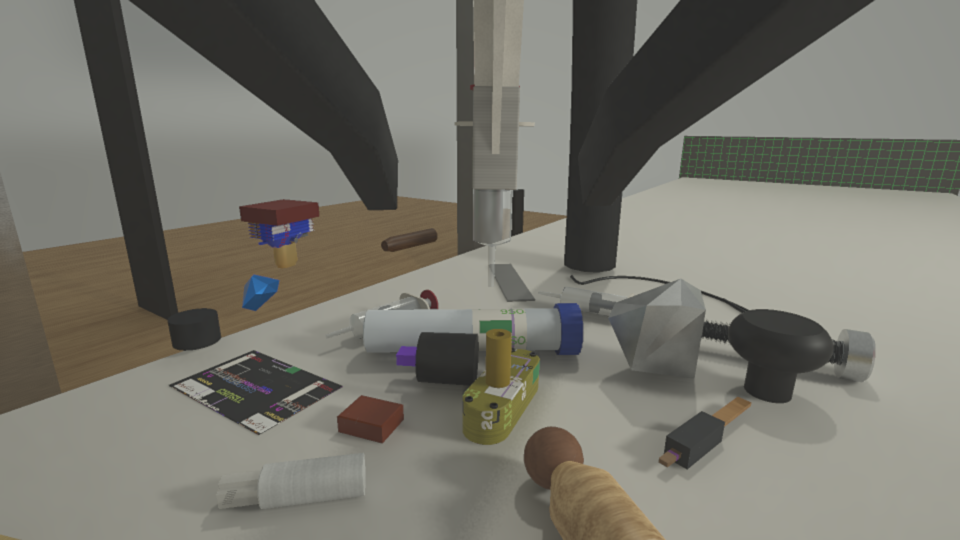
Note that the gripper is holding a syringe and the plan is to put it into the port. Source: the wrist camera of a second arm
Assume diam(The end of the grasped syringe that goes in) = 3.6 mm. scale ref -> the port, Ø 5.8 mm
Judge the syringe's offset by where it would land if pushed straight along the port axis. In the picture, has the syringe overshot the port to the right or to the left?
It has overshot to the left.
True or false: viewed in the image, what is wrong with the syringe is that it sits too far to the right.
False
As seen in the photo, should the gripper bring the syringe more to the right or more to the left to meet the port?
It should bring it more to the right.
